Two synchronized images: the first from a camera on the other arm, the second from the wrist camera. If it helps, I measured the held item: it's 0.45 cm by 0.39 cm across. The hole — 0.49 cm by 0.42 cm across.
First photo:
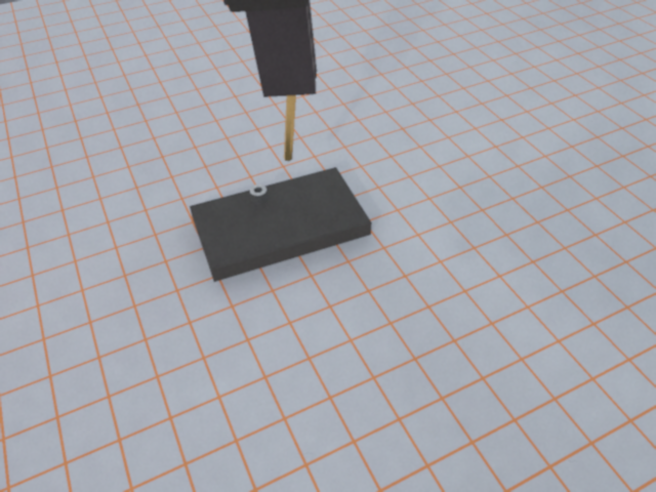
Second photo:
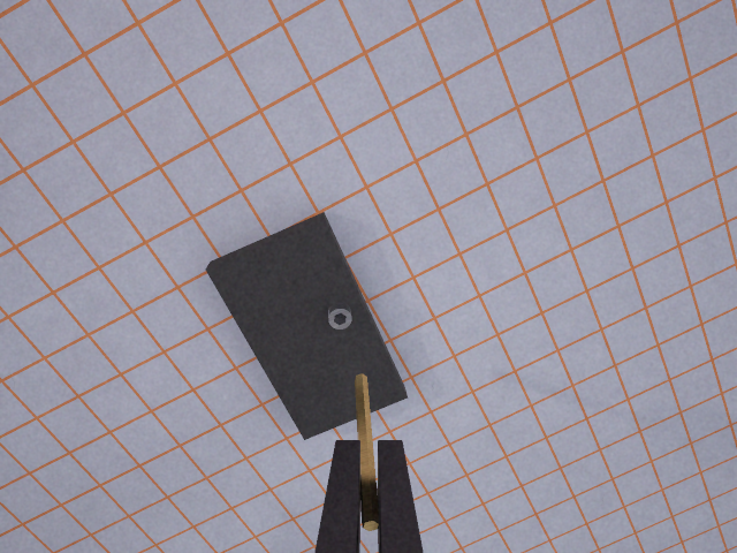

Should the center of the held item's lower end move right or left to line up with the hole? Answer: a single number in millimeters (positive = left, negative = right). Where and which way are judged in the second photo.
+4.8
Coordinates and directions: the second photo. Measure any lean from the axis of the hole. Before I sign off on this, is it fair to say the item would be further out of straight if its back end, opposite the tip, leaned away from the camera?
Yes
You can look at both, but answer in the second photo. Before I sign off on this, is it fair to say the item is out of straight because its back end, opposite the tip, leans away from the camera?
Yes
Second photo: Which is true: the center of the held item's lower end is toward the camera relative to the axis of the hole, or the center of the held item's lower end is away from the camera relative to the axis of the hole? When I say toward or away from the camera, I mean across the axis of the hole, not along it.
Away
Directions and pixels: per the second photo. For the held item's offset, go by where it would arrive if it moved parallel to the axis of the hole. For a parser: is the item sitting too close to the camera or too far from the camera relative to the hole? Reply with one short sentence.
It is too far from the camera.
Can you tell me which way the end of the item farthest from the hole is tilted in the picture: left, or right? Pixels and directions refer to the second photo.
Left
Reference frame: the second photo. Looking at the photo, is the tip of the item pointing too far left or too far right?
It's pointing too far right.
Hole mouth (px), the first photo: x=258, y=189
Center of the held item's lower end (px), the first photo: x=287, y=158
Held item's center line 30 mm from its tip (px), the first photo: x=290, y=108
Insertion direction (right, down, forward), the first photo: [0.01, 0.68, 0.73]
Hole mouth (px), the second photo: x=340, y=319
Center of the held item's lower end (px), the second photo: x=360, y=378
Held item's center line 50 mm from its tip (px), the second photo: x=369, y=500
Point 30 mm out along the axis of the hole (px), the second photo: x=343, y=361
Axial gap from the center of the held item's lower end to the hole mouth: 15.0 mm
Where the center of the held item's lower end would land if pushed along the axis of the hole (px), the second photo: x=357, y=356
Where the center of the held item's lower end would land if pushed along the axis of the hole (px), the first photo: x=289, y=181
